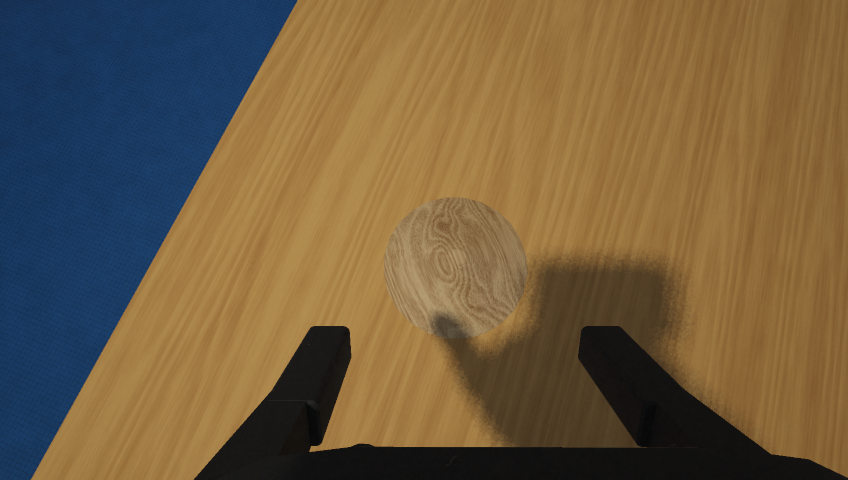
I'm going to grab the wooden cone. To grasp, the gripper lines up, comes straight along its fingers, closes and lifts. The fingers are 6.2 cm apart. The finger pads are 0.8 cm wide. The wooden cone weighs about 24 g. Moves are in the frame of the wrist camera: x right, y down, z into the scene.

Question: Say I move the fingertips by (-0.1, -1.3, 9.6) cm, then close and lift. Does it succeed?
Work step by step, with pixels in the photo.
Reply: Open fingertips: (385, 267) and (500, 267)
Their height above the table: 1.0 cm
Way in: a finger hits the wooden cone at (502, 275).
Answer: No.

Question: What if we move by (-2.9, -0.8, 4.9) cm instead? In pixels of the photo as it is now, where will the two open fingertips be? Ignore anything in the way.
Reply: (303, 290) and (455, 290)

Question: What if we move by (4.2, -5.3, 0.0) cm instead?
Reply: (503, 148) and (732, 147)

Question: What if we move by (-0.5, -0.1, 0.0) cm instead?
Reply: (332, 339) and (559, 339)

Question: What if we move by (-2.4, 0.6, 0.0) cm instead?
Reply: (262, 363) and (489, 363)

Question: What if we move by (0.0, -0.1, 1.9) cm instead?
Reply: (362, 322) and (553, 322)

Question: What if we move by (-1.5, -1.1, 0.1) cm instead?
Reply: (299, 302) and (524, 302)
